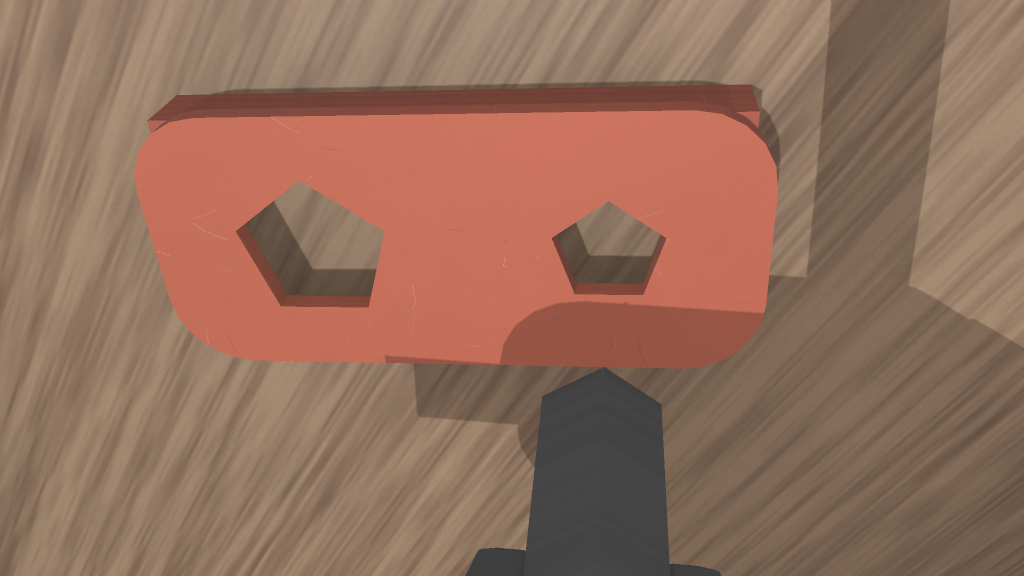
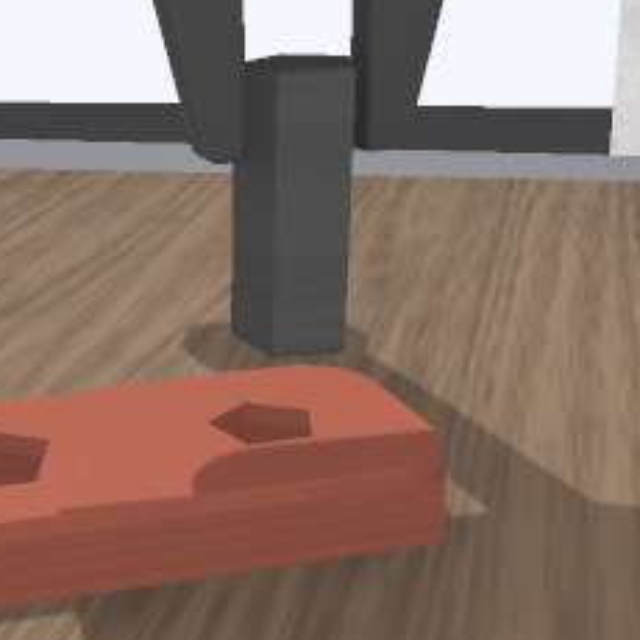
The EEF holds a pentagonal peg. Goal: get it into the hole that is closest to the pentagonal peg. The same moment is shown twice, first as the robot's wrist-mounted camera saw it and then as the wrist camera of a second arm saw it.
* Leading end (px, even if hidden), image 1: [600, 411]
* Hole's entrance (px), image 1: [608, 254]
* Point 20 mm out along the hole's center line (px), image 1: [605, 317]
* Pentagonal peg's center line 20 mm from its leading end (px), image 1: [597, 502]
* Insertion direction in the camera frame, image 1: [0.11, -0.54, 0.84]
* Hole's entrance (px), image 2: [263, 422]
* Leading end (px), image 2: [292, 338]
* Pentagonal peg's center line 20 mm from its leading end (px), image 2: [295, 224]
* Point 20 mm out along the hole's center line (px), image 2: [262, 321]
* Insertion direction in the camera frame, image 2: [0.07, 0.96, 0.28]
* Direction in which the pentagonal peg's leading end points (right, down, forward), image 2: [0.05, 0.95, 0.32]
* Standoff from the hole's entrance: 22.5 mm
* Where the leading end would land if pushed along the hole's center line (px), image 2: [293, 460]
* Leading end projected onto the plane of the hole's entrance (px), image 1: [604, 333]
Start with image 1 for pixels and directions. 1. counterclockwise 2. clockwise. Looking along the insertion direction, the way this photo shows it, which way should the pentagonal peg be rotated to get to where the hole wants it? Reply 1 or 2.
1
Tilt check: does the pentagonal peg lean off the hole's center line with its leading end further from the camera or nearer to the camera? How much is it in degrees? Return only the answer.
Nearer, 2.6°
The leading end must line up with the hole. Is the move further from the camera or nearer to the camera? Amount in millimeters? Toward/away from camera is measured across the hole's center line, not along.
Nearer, 17.2 mm
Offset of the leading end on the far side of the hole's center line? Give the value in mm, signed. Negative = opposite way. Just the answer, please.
17.2
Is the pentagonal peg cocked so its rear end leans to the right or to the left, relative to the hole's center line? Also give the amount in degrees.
Right, 0.6°
